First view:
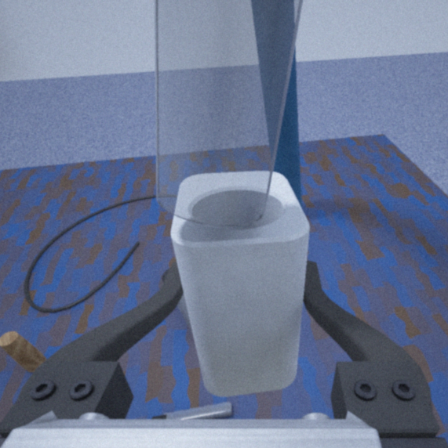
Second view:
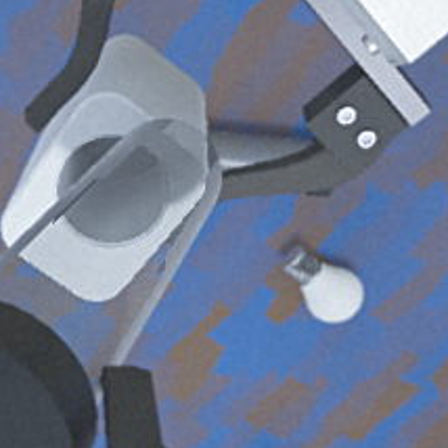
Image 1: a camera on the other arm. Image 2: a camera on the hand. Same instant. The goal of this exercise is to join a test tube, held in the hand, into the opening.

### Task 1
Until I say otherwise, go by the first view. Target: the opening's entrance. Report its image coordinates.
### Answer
(238, 205)
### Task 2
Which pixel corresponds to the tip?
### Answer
(212, 206)
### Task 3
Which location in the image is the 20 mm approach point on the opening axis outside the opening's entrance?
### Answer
(233, 132)
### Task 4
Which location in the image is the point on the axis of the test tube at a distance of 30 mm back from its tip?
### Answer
(225, 61)
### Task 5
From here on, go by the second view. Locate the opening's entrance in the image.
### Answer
(110, 193)
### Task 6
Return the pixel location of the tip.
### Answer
(166, 175)
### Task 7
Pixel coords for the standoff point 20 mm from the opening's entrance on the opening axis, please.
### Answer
(103, 224)
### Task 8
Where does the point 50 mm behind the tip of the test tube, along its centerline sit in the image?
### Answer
(103, 254)
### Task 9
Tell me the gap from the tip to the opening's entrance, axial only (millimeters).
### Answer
6 mm
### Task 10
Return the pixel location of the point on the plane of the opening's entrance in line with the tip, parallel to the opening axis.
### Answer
(166, 166)
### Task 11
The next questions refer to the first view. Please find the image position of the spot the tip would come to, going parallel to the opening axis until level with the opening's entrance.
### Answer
(215, 229)
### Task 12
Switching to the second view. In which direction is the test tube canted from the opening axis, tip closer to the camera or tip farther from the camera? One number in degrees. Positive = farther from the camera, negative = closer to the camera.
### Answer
0.5
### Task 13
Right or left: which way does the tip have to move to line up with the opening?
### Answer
left
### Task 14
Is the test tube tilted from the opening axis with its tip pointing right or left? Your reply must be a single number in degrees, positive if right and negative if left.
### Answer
12.2
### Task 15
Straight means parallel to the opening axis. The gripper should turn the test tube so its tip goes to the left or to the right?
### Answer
So the tip goes to the left.
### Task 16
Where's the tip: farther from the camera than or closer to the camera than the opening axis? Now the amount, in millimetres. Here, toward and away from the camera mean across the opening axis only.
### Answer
closer, 8 mm
